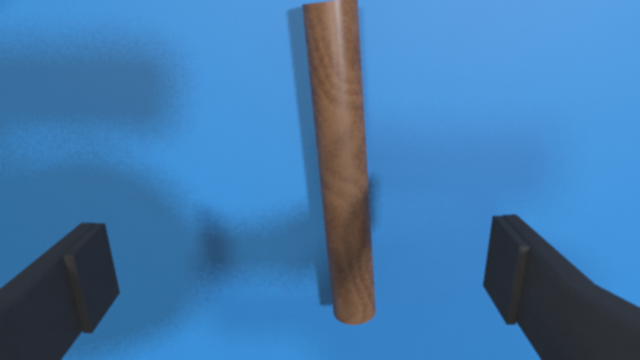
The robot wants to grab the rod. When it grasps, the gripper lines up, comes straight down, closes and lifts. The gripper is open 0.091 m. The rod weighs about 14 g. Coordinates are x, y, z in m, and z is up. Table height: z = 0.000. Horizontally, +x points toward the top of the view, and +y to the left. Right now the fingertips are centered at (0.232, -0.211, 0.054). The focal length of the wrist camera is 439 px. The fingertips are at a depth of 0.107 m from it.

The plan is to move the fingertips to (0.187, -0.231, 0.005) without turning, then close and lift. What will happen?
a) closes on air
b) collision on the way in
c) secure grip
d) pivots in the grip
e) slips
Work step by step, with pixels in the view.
Open fingertips: (240, 293) and (476, 288)
Their height above the table: 0.005 m
Way in: clear.
The fingers overlap it by 0.012 m from their tips.
Width at the pads: 0.017 m
Once gripped, the pads press on it head-on.
Weight: about 14 g
Center of mass: (343, 176), 0.048 m horizontally from the middle of where it's gripped
The pads can hold that.
Answer: c
